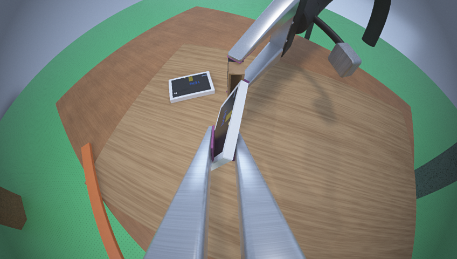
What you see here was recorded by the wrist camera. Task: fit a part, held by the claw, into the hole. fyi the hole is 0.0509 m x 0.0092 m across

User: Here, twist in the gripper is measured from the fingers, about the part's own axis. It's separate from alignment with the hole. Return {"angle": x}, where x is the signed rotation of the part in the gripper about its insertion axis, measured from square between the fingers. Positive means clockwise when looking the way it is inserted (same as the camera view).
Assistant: {"angle": 22}
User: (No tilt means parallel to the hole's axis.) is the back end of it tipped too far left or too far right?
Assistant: left
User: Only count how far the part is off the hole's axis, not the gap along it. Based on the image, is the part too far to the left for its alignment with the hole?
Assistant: Yes
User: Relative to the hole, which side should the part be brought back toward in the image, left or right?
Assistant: Right
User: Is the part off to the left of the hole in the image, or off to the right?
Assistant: It's off to the left.
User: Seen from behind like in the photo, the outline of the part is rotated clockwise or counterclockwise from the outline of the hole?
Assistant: clockwise
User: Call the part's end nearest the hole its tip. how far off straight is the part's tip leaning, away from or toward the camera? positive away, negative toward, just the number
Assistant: +7°
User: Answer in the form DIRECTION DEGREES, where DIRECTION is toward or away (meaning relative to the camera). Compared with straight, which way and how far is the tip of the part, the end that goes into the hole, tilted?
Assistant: away 7
